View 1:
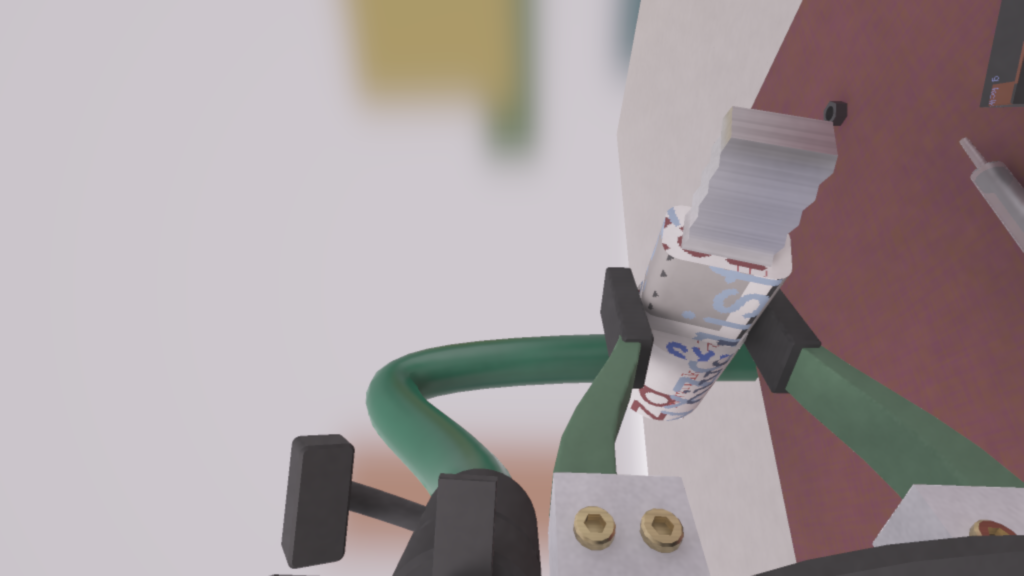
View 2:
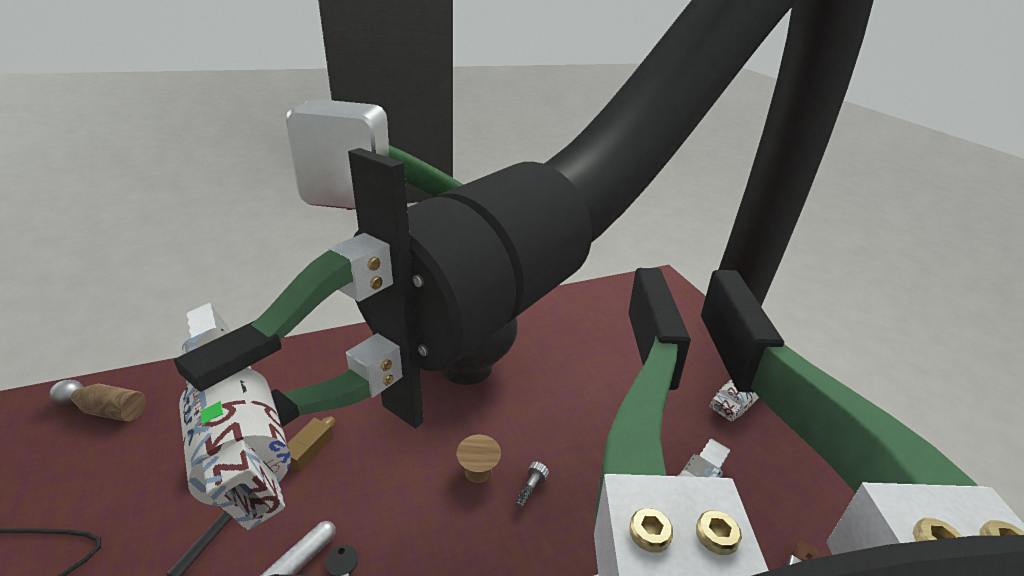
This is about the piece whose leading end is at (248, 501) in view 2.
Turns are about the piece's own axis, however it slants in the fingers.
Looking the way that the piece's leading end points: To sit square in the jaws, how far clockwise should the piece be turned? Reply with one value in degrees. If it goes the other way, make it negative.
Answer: -14

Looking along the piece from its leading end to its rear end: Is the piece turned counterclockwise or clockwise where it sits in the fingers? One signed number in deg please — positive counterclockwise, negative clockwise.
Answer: 14

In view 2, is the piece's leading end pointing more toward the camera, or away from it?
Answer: toward

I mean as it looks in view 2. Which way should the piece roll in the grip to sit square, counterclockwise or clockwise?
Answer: clockwise
